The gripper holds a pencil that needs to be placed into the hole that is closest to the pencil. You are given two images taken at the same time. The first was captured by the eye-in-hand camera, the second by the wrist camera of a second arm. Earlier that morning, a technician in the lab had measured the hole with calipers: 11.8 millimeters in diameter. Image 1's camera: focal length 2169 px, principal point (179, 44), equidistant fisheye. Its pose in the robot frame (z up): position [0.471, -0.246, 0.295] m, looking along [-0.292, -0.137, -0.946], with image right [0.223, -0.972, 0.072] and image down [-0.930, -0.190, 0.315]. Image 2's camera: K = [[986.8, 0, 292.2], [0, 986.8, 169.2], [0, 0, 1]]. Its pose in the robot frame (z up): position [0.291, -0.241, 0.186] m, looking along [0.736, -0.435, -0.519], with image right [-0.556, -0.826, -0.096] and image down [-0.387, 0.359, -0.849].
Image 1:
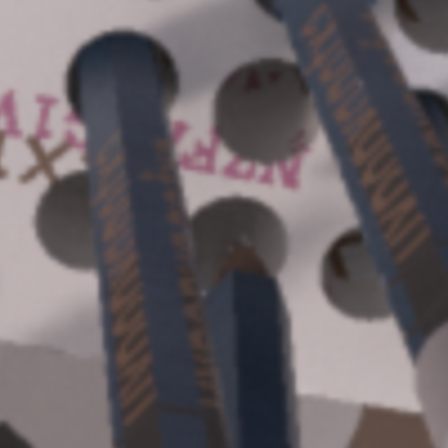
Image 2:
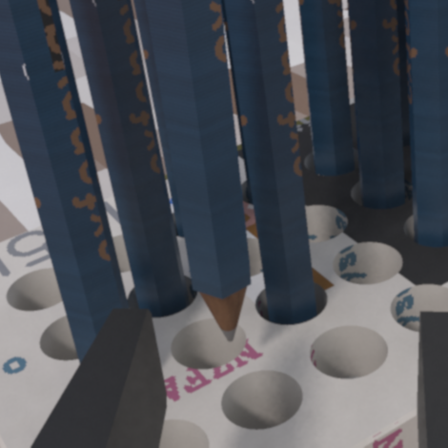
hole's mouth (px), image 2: (261, 398)
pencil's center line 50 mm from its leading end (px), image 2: (189, 38)
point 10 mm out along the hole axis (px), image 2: (253, 346)
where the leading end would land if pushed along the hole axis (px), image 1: (233, 204)
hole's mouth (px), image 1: (233, 247)
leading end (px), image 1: (241, 237)
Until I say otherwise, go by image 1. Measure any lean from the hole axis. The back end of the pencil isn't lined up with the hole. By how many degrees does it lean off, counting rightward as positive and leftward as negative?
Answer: -6°
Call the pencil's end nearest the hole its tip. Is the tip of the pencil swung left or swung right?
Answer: It's swung right.
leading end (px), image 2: (230, 339)
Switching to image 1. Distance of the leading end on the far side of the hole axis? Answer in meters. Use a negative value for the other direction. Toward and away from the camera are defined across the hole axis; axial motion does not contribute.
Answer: -0.005
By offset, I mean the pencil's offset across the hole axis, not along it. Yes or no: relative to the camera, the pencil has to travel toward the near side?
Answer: No
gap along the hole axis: 0.009 m
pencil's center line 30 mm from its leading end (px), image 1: (250, 408)
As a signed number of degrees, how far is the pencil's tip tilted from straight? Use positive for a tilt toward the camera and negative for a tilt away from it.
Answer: +6°
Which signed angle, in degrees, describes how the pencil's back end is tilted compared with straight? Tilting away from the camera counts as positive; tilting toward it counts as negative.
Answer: +6°
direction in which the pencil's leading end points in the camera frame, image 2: [0.05, 0.77, 0.63]
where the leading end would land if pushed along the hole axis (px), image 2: (238, 384)
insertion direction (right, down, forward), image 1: [-0.07, -0.31, 0.95]
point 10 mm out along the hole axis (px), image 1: (243, 286)
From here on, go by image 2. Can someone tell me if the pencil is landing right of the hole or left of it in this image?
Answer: It's landing left of it.
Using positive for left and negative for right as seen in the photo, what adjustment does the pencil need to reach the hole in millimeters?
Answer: -3 mm
